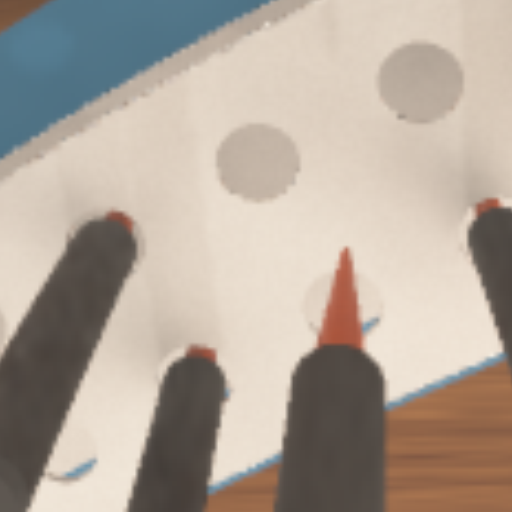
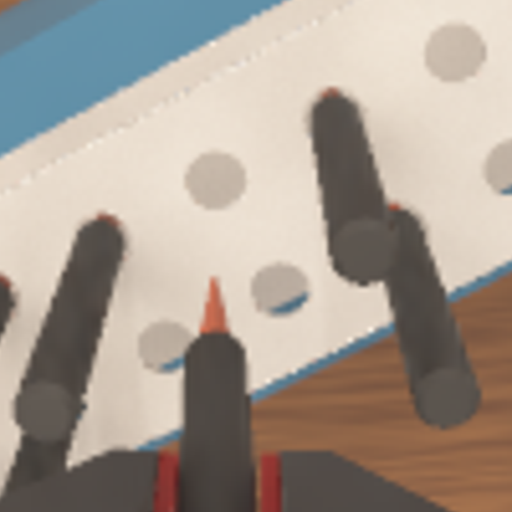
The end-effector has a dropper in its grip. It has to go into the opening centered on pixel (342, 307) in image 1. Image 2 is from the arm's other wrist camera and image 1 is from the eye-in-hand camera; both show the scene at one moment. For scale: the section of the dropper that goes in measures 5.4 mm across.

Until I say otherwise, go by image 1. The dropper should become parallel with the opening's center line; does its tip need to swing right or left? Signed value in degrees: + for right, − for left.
-2
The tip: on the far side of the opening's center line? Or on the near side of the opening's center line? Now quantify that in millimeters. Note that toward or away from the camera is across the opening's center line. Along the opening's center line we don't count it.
Near side, 11.7 mm
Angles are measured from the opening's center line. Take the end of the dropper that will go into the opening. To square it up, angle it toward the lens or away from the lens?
Away from the lens
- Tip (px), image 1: (346,251)
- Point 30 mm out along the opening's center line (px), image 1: (346,412)
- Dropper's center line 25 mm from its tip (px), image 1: (340,348)
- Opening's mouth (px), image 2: (215,181)
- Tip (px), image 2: (214,279)
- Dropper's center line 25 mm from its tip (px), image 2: (215,338)
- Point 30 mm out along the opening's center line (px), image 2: (209,245)
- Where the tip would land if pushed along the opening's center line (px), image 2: (216,250)
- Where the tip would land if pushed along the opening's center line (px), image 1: (344,218)
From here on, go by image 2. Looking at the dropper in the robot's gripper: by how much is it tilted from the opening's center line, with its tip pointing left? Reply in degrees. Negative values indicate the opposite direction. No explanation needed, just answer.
+2
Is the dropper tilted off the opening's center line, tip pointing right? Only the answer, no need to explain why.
No
